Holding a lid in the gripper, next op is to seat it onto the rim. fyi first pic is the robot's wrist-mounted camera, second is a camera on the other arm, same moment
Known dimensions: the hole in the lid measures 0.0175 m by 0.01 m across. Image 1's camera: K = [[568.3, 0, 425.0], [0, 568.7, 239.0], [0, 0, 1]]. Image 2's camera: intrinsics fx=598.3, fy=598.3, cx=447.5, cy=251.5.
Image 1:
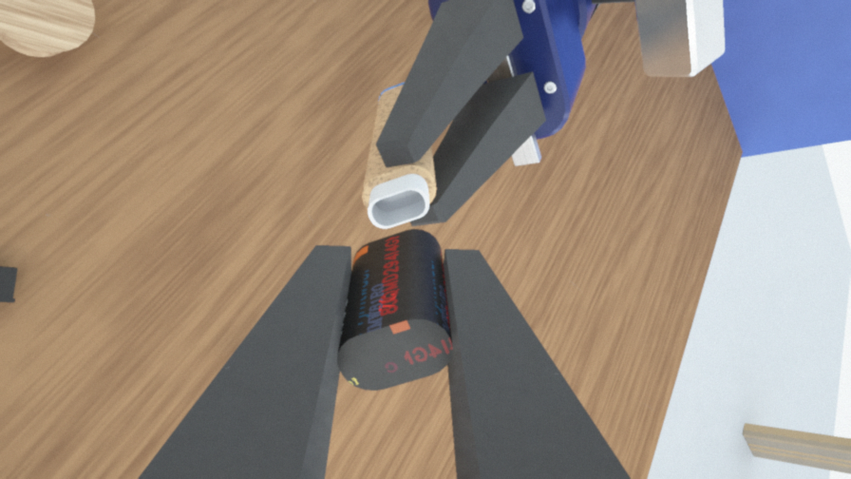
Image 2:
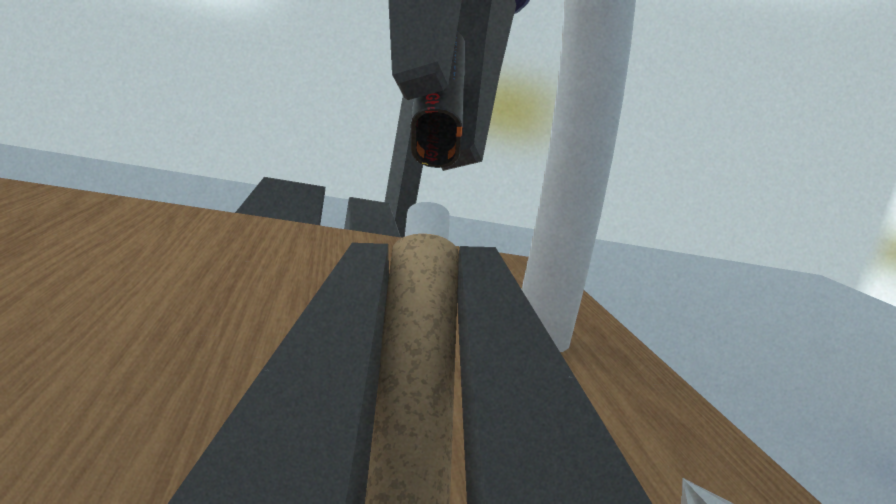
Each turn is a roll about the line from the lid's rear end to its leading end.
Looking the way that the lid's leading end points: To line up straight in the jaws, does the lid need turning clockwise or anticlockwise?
clockwise
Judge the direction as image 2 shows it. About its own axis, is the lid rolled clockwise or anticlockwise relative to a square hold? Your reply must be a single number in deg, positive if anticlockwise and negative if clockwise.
-22
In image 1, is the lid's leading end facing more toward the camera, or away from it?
away
